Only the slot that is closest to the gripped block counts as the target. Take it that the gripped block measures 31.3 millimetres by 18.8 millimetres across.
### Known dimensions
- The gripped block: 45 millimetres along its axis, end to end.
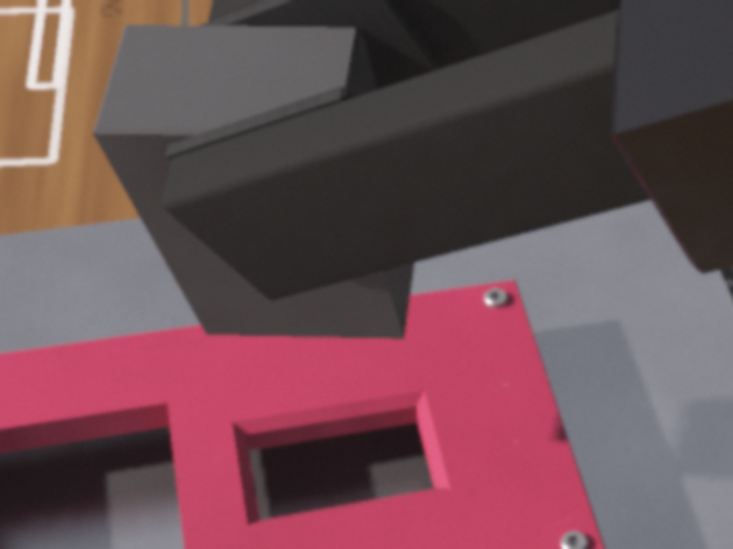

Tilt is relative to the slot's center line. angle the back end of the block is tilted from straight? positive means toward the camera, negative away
+7°
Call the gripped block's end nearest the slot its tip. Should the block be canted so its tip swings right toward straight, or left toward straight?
Left
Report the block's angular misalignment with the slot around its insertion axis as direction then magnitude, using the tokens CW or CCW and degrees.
CW 18
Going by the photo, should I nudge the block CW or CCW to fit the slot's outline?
Nudge it 18° CCW.
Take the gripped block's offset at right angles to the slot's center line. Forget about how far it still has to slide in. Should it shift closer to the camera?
Yes
